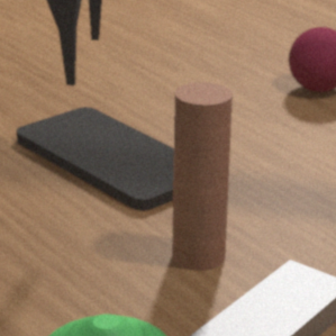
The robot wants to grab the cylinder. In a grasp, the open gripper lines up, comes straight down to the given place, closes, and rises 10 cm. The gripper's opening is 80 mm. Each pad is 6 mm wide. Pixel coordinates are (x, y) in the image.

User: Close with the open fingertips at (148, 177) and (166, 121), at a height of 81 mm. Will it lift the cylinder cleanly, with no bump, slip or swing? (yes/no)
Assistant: no
